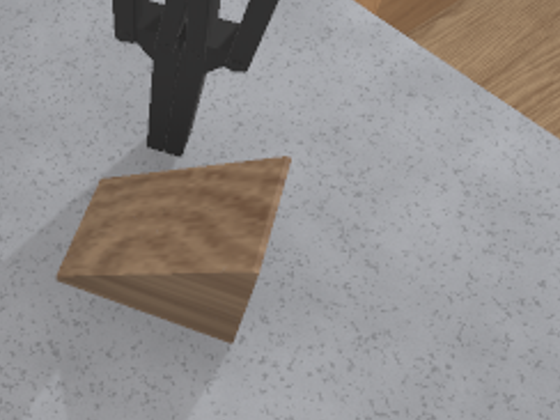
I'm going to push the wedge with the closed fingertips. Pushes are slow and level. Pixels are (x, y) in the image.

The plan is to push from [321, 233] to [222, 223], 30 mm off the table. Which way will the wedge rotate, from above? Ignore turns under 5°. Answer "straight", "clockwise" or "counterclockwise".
straight
